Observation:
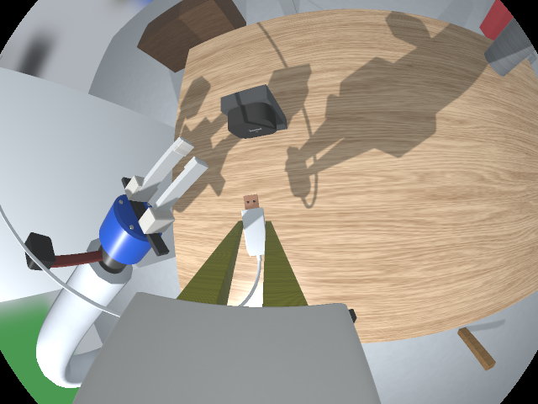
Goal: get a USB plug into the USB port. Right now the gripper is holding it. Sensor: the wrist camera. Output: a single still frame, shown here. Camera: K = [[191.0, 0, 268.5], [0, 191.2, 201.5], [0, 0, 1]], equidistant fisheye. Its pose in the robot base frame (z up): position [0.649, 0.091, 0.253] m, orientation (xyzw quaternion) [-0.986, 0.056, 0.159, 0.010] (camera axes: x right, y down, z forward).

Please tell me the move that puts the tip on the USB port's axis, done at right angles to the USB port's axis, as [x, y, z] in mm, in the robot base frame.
[5.7, -0.2, -5.5]
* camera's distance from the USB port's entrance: 18.2 cm
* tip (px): x=250, y=195
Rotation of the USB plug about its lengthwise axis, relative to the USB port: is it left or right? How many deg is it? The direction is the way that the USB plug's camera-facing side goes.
Can't tell exactly from this view: probably between 6° right and 40° right. I'd look again from closer, or from another side.
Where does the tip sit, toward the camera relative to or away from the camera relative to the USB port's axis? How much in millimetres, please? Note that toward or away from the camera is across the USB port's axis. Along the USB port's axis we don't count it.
Hard to tell from this view: somewhere between 8.0 mm toward and 3.0 mm away. I'd look again from closer, or from another side.
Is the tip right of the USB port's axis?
no
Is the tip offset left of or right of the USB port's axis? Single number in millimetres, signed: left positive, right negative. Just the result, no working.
7.3
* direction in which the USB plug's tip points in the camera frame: [-0.14, -0.98, 0.11]
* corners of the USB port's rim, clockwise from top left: x=247, y=130, x=260, y=127, x=262, y=129, x=249, y=131
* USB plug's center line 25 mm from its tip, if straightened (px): x=252, y=224
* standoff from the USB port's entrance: 61.5 mm
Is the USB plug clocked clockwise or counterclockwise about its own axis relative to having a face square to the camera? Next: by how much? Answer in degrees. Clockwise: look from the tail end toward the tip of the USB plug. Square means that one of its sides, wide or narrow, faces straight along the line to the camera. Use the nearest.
Hard to tell from this view: probably between 7° clockwise and 27° counterclockwise. A closer look or another angle would help.
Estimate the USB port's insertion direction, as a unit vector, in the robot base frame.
[0.04, 1.00, 0.00]
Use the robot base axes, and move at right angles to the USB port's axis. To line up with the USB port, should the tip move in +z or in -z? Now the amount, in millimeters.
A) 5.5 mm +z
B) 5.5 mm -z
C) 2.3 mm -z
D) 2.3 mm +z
B
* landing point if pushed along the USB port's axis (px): x=247, y=128
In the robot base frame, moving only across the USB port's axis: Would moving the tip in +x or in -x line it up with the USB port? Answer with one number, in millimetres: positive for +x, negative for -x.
5.7
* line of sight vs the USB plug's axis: 81°
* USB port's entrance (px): x=254, y=129
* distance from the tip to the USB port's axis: 7.9 mm
